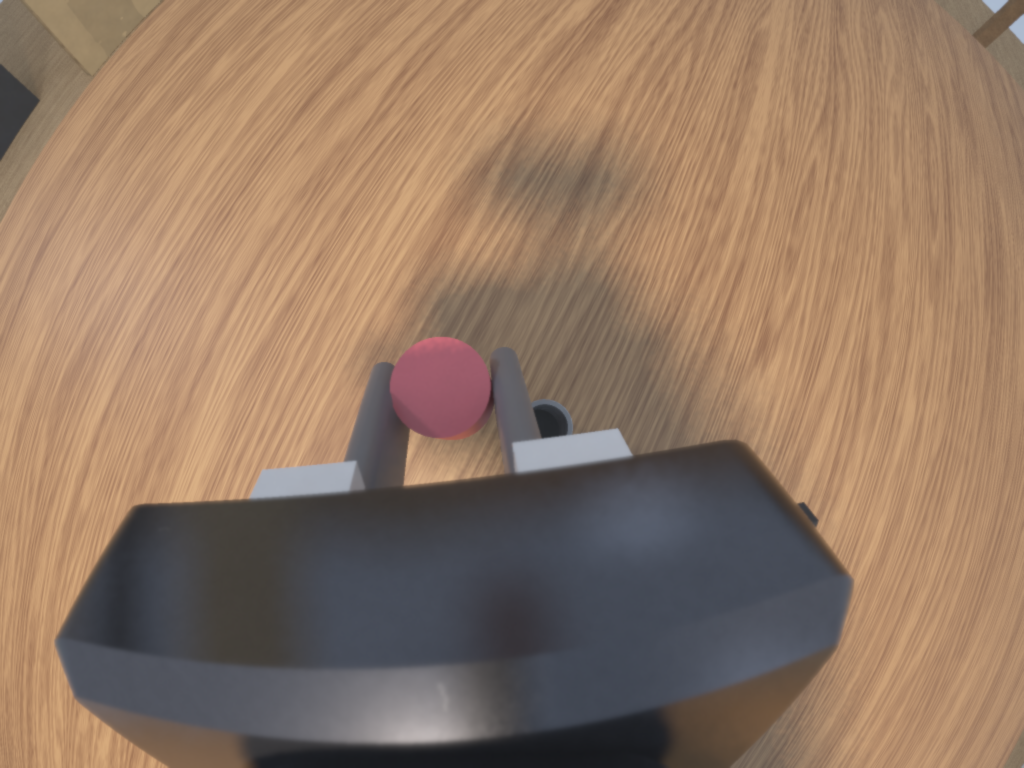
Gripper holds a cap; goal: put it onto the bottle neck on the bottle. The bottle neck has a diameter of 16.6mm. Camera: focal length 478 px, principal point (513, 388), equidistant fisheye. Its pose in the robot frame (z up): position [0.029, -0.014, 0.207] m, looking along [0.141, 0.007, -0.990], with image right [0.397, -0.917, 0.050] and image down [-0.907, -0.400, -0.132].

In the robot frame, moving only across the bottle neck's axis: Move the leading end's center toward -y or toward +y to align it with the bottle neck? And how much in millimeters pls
26.8 mm -y
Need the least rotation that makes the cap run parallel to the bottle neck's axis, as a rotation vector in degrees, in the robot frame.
[3, 2, 0]
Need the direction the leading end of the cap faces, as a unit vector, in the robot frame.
[0.03, -0.05, -1.00]
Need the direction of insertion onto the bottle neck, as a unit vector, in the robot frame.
[0.00, 0.00, -1.00]
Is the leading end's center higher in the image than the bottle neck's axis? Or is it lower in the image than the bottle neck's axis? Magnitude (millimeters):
7.3 mm higher
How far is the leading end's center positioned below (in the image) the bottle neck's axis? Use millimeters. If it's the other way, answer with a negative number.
-7.3
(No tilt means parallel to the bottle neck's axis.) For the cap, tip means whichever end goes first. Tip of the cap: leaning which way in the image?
Right
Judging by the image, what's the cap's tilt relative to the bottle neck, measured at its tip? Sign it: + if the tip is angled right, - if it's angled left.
3°
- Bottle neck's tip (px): (545, 427)
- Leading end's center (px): (452, 397)
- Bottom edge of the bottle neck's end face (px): (545, 455)
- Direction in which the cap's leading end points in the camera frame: [0.01, 0.13, 0.99]
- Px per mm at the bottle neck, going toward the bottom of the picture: 3.4
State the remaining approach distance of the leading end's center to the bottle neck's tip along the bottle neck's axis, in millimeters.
Unclear from nearly end-on: about 4 to 19 mm. A look from the side would help.
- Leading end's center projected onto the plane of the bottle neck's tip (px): (455, 401)
